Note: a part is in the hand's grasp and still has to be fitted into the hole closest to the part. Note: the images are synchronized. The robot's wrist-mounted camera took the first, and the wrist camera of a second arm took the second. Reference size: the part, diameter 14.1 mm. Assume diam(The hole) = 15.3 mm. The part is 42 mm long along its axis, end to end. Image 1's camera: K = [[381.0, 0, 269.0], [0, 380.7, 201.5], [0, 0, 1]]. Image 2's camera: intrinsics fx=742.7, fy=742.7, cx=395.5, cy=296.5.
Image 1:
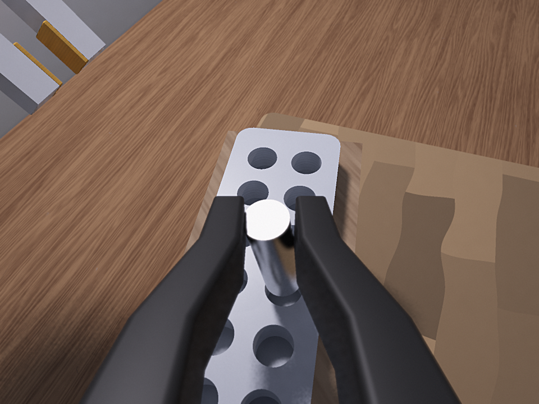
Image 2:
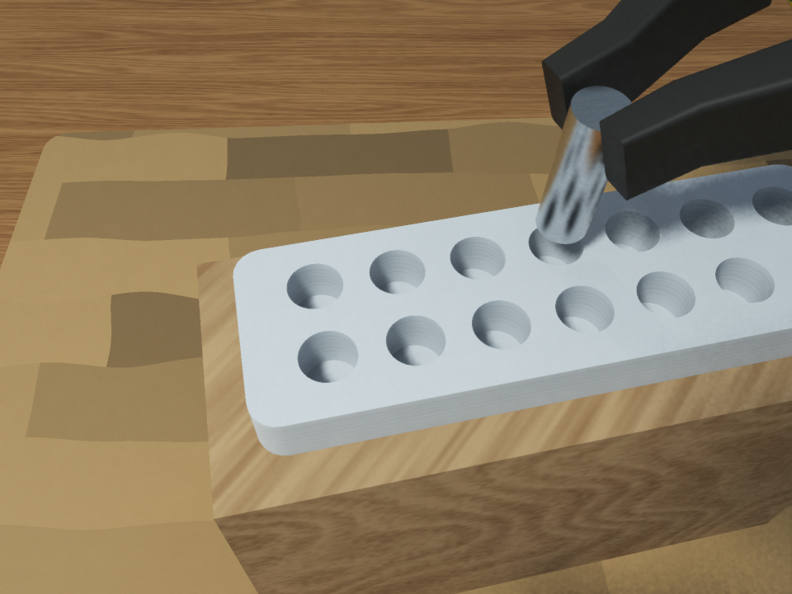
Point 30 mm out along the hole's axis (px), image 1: [281, 252]
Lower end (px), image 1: [283, 278]
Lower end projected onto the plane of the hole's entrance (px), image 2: [556, 244]
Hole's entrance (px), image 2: [556, 244]

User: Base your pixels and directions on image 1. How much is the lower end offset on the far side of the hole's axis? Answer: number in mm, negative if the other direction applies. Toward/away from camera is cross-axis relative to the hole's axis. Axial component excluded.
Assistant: -0.1
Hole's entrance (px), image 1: [283, 288]
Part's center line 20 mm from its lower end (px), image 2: [579, 173]
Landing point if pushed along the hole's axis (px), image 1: [283, 288]

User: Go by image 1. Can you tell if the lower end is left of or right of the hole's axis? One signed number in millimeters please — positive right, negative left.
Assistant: 0.0
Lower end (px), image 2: [561, 222]

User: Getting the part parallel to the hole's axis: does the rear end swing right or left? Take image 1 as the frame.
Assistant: Right

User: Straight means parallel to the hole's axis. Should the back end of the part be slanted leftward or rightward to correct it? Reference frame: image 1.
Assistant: It should be slanted rightward.

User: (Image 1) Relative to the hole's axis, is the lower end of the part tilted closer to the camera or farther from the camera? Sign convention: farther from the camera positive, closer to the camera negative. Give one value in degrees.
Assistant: 0

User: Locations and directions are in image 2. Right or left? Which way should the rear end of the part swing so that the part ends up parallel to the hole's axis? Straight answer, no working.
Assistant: Left
